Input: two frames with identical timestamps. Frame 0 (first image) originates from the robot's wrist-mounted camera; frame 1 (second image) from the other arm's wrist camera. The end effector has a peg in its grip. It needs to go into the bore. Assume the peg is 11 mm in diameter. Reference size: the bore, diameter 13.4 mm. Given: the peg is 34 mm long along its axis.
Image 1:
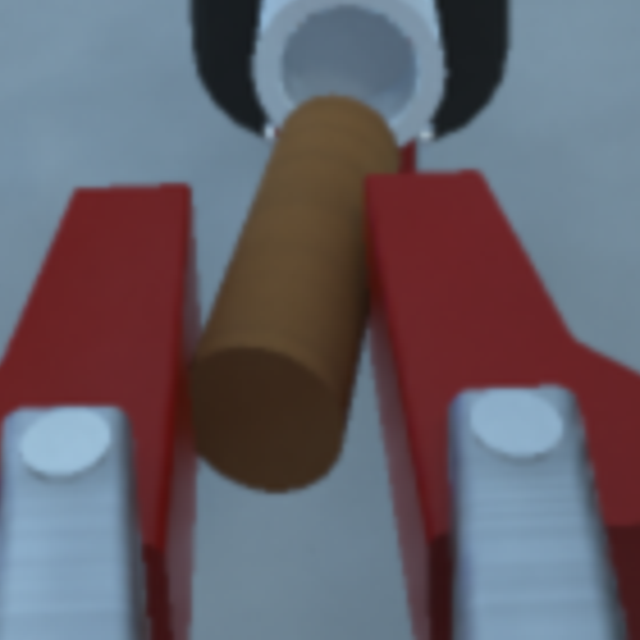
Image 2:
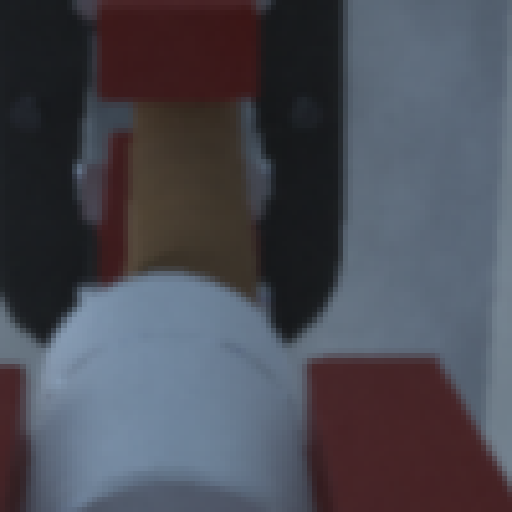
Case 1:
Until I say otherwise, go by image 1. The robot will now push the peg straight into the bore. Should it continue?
Not yet. Tilt the peg's tail end 8° to the right, pivoting on its tip. Move the peg 1.0 mm to the right and 2.3 mm nearer to the camera. Then push it straight in.

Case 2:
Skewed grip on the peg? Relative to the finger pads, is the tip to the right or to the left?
right

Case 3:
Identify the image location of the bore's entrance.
(348,72)

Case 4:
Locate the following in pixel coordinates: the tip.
(338,150)

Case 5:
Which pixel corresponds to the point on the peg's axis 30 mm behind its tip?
(271,382)

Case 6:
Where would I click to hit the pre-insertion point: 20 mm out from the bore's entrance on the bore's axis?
(349,183)

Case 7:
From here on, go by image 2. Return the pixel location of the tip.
(192,304)

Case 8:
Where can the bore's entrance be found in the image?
(166,388)

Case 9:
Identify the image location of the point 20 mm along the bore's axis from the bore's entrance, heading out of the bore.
(163,264)

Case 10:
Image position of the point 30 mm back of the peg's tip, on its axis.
(186,122)

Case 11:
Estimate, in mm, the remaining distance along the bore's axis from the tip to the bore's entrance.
10.8 mm

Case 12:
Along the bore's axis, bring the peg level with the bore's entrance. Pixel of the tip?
(196,375)

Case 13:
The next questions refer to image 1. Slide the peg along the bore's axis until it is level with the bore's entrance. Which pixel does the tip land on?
(338,94)

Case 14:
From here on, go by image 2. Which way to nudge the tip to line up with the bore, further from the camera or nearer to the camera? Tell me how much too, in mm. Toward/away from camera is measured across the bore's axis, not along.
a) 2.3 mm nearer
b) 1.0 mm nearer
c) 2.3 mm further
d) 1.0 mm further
d
